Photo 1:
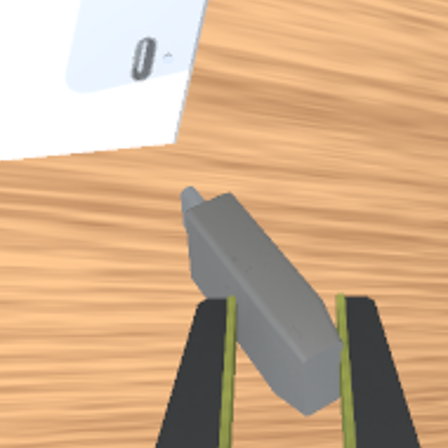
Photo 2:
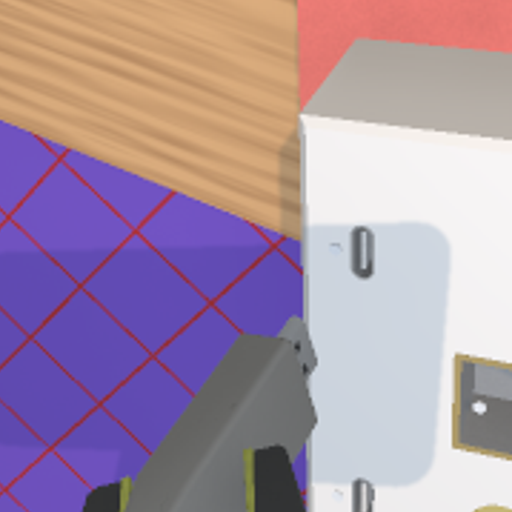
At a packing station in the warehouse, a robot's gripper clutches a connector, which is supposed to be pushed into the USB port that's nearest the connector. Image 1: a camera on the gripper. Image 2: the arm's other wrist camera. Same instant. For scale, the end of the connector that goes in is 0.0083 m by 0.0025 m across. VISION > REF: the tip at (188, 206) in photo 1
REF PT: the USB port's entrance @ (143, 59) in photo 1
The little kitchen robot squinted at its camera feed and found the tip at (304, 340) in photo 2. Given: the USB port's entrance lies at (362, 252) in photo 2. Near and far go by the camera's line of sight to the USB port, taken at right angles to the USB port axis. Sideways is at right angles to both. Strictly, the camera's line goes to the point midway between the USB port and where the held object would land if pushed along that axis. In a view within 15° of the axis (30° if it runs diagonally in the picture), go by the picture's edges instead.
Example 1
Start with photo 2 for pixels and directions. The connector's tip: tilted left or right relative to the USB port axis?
right

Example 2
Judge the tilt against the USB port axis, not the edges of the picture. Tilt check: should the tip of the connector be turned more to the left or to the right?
left

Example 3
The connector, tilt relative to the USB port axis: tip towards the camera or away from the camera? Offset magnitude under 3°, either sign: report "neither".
towards

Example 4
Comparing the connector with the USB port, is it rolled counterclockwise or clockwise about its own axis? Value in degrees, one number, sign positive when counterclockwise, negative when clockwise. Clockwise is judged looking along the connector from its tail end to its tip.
+12

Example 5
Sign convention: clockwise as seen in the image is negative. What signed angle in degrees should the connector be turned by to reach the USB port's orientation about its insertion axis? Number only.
-12

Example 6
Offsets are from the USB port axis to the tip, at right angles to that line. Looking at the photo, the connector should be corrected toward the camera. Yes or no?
No

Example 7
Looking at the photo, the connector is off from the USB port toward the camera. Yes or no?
Yes
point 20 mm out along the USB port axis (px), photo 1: (176, 136)
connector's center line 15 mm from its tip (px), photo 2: (250, 421)
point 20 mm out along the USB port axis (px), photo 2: (324, 325)
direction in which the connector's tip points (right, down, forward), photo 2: [0.49, -0.46, 0.74]
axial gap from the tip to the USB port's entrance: 31 mm
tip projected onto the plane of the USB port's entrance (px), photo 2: (365, 226)
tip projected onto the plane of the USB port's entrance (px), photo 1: (137, 81)
